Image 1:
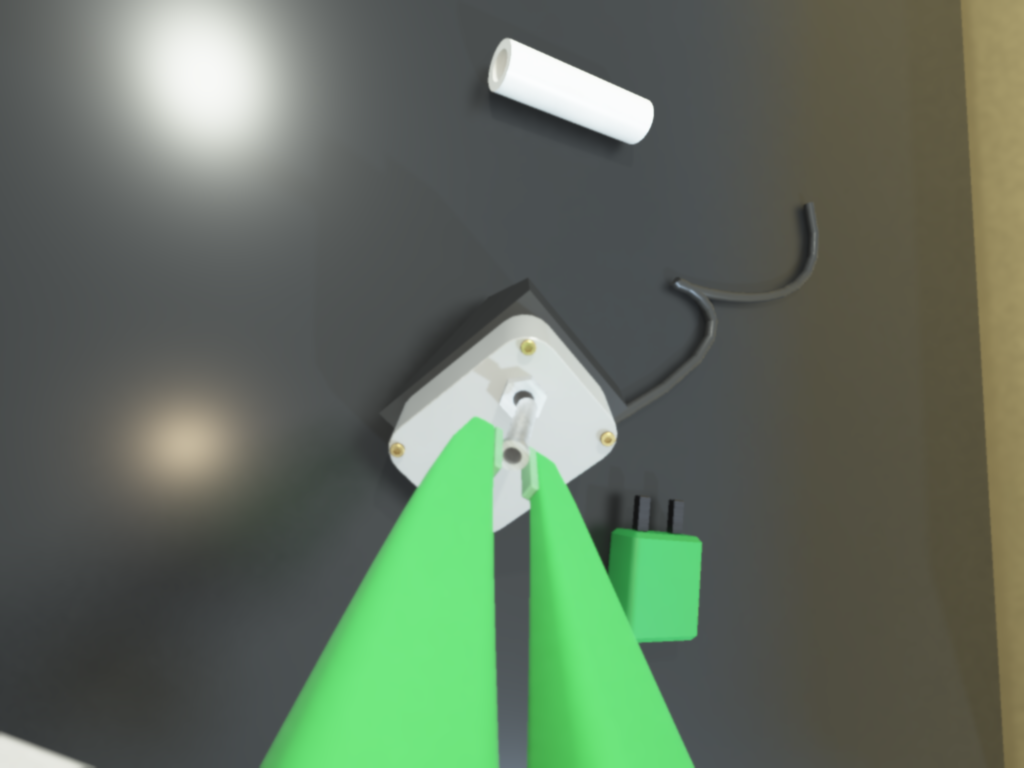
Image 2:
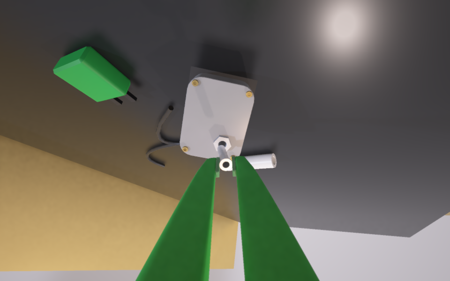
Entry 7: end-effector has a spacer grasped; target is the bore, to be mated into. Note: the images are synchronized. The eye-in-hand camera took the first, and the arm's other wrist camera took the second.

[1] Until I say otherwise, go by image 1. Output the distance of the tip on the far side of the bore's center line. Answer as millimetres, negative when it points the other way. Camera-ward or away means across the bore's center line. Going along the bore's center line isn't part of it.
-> 0
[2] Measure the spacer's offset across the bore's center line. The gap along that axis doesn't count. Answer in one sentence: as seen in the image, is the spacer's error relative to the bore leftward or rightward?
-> Its error is rightward.
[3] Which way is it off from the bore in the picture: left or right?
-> Right
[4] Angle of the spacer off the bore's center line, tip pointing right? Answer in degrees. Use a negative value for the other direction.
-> 9
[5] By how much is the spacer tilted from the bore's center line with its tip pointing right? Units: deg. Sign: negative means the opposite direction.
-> 9
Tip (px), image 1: (527, 407)
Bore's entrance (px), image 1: (523, 400)
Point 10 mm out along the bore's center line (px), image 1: (523, 414)
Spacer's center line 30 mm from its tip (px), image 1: (512, 455)
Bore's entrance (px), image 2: (222, 144)
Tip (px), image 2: (221, 148)
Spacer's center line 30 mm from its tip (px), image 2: (225, 164)
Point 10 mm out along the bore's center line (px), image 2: (222, 150)
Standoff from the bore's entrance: 6 mm
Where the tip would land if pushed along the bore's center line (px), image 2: (221, 145)
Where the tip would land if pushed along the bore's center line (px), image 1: (526, 399)
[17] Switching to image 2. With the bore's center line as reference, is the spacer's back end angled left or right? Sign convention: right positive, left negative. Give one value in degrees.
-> 7
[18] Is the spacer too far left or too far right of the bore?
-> left
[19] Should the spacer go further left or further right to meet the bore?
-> right
